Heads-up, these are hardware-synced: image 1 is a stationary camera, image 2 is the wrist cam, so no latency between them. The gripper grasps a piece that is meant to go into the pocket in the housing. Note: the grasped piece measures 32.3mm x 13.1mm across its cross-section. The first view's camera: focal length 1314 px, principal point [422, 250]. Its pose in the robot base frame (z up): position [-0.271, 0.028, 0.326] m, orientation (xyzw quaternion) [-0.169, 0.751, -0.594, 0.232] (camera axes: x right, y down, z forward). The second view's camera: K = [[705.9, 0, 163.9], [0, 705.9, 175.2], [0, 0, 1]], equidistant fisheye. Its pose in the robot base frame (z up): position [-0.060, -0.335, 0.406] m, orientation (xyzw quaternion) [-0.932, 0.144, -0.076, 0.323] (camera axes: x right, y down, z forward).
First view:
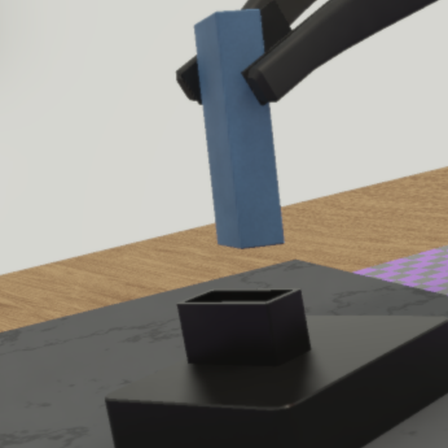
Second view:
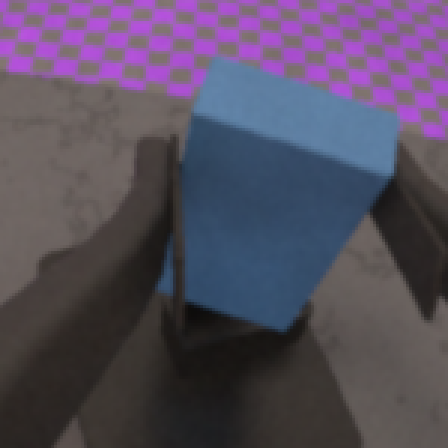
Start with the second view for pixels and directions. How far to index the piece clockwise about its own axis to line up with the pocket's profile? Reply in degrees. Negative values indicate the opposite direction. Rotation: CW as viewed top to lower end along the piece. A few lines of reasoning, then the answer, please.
Across its lower end, its midline runs from [163, 266] to [289, 307]
Matched to the pocket, that would run from [163, 304] to [286, 270]
So it's rolled about 36° clockwise
Final answer: -36
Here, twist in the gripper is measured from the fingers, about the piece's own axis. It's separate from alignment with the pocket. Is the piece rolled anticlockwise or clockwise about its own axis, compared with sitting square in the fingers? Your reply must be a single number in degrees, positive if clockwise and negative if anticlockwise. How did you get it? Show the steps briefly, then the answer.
Across its lower end, its midline runs from [163, 266] to [289, 307]
Square in the fingers, that would run from [160, 284] to [291, 288]
So it's rolled about 18° clockwise
Final answer: +18
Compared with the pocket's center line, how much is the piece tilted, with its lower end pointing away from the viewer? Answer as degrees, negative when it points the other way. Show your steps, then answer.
Lower end at [227, 287]
50 mm back along its center line: [276, 172]
If it were straight, that would be at [260, 147]
The difference has a component of 18.8 px toward the viewer
At about 4.24 px/mm, that's 18.8 / 4.24 = 4.4 mm
Its top leans asin(4.4 / 50) = 5° that way, so its lower end points away from the viewer
Final answer: +5
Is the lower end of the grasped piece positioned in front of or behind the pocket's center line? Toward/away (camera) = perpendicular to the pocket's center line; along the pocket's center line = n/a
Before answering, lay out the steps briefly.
The second view: lower end at [227, 287], pocket at [239, 302]
The first view: lower end at [250, 244], pocket at [238, 296]
Let g be the gap along the axis, d the offset away from the second view's camera, and s the offset to the right in the second view
s ≈ -4.0 mm
In the second view it looks 2.7 mm out along the axis: 0.49 g + 0.87 d + 0.02 s = 2.7
In the first view it looks 14.4 mm out along the axis: 0.98 g - 0.04 d + 0.19 s = 14.4
Solving: g = 15.2 mm, d = -5.4 mm
Final answer: In front
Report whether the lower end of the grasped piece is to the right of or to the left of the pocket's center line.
Left
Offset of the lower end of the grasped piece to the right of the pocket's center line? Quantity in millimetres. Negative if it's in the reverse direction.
-4.0
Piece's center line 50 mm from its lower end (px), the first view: [231, 75]
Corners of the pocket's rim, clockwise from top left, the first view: [182, 302], [212, 290], [294, 289], [265, 302]
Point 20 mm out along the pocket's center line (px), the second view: [251, 262]
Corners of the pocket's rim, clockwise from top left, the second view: [170, 297], [286, 264], [307, 307], [188, 343]
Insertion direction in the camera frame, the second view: [-0.05, 0.62, 0.78]
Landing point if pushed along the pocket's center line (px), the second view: [219, 316]
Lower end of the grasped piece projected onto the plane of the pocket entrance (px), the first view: [259, 294]
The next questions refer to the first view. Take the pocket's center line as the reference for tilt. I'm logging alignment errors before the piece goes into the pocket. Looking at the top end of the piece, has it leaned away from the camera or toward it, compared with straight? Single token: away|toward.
away
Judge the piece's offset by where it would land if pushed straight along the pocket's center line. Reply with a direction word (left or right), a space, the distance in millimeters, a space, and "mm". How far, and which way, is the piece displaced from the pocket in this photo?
right 6.2 mm
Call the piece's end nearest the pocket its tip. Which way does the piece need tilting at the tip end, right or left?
Right
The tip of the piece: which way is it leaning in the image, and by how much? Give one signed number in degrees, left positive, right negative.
4°
